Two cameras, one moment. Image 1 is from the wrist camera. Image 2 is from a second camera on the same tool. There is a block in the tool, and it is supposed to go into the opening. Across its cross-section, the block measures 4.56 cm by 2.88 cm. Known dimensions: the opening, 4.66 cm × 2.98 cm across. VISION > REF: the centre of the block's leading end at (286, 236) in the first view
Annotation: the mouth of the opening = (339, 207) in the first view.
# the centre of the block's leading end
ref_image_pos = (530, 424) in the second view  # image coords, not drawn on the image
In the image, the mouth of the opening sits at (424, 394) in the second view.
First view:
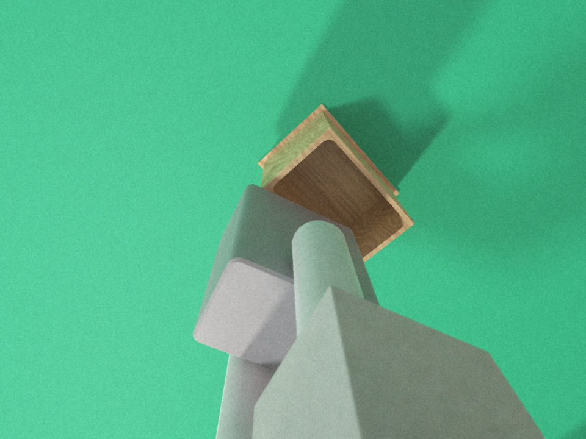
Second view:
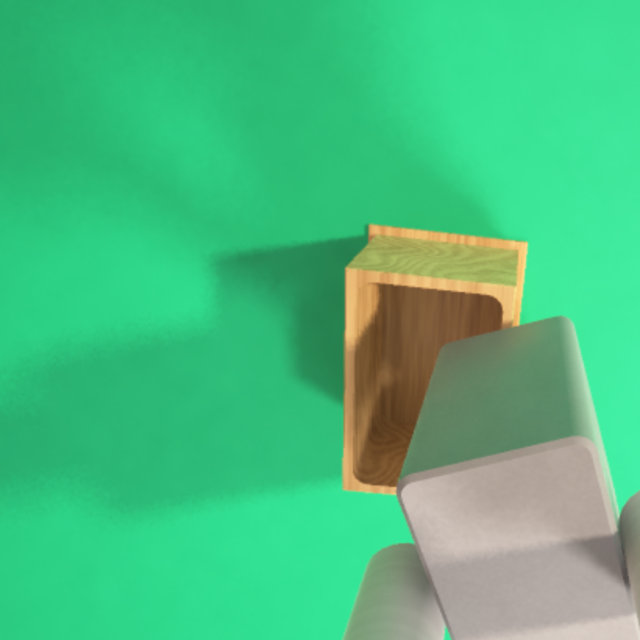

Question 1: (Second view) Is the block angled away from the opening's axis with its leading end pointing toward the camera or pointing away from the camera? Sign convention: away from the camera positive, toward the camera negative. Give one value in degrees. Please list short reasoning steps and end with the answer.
If it were straight, the block would be seen about 25° from end-on
It's seen about 25° from end-on
Its tail end leans 25 - 25 = 0°
Final answer: 0
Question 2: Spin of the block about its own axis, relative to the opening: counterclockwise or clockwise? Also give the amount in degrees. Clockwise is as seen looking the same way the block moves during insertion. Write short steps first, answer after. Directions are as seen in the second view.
Across its leading end, its midline runs from (470, 439) to (590, 410)
Matched to the opening, that would run from (468, 418) to (591, 430)
So it's rolled about 21° counterclockwise
Final answer: counterclockwise, 21°
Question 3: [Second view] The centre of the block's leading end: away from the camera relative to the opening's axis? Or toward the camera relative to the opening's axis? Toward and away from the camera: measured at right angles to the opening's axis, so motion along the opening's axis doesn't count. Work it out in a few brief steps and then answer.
The second view: leading end at (530, 424), opening at (424, 394)
The first view: leading end at (286, 236), opening at (339, 207)
Let g be the gap along the axis, d the offset away from the second view's camera, and s the offset to the right in the second view
s ≈ 23.4 mm
In the second view it looks -0.6 mm out along the axis: 0.41 g + 0.9 d - 0.16 s = -0.6
In the first view it looks 4.2 mm out along the axis: 0.39 g - 0.87 d + 0.31 s = 4.2
Solving: g = 0.0 mm, d = 3.5 mm
Final answer: away
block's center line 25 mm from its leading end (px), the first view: (287, 269)
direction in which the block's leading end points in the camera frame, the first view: [-0.03, -0.40, 0.92]
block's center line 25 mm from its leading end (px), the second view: (530, 481)
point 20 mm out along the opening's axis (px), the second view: (411, 435)
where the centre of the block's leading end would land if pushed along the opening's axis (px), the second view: (530, 424)
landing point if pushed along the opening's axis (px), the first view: (286, 236)
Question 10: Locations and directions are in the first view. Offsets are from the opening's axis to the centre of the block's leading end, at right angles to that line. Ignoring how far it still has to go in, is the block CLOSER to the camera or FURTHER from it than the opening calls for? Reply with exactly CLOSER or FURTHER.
FURTHER
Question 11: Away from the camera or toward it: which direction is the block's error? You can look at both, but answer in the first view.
Away from the camera.
